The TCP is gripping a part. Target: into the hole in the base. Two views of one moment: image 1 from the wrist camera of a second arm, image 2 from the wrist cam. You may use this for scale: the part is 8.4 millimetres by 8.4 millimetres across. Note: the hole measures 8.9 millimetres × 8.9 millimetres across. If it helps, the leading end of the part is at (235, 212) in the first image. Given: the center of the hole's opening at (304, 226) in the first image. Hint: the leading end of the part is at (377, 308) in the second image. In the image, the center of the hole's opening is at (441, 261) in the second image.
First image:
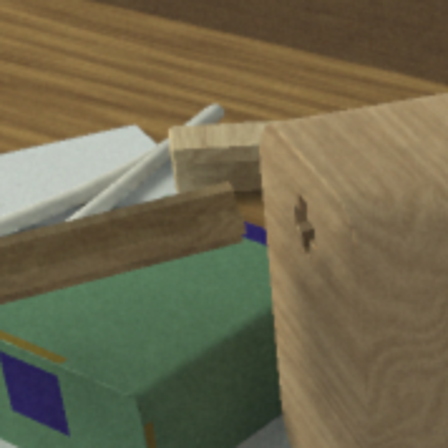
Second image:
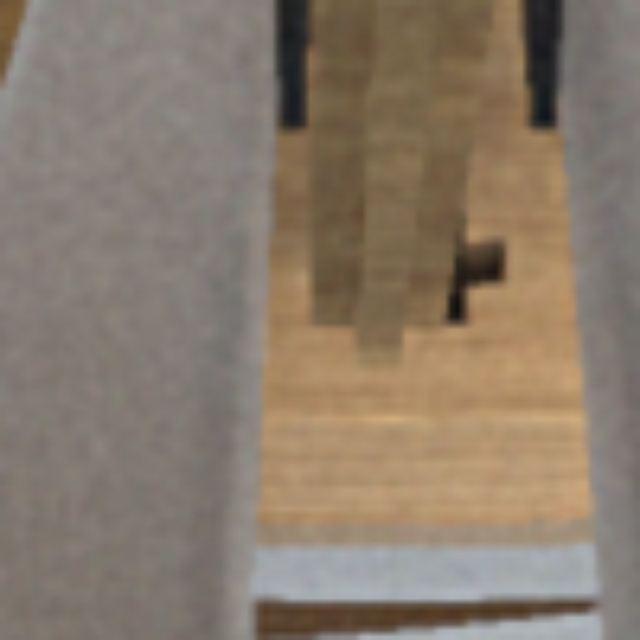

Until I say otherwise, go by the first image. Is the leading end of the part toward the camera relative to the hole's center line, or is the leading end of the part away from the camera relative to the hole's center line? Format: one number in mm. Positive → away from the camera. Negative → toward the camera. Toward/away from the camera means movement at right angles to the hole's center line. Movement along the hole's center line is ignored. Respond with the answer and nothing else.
-7.0

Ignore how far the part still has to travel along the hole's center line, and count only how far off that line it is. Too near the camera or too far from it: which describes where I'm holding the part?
Too near the camera.

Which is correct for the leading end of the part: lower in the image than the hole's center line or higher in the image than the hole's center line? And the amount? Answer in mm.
higher, 3.8 mm

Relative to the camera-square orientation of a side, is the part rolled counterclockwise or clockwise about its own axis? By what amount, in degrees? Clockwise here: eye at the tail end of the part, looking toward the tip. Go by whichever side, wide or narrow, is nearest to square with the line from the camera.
clockwise, 28 deg

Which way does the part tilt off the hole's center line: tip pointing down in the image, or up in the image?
up

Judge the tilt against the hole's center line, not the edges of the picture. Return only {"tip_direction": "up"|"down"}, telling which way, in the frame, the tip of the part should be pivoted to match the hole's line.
{"tip_direction": "down"}

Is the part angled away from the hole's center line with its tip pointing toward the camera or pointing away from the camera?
toward

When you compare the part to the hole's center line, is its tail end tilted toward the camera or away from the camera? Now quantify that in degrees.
away, 3 deg
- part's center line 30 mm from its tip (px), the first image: (30, 263)
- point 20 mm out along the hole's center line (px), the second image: (449, 170)
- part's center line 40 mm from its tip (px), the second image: (399, 33)
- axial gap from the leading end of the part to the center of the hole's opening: 11.8 mm
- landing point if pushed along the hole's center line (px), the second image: (377, 352)
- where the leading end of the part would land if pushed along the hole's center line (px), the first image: (311, 197)

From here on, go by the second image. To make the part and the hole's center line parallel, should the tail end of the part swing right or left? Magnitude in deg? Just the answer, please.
left, 1 deg

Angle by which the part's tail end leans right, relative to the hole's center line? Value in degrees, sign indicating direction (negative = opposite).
1

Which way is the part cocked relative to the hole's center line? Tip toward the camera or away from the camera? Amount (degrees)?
toward, 4 deg

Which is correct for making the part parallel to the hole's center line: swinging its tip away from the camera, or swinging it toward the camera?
away
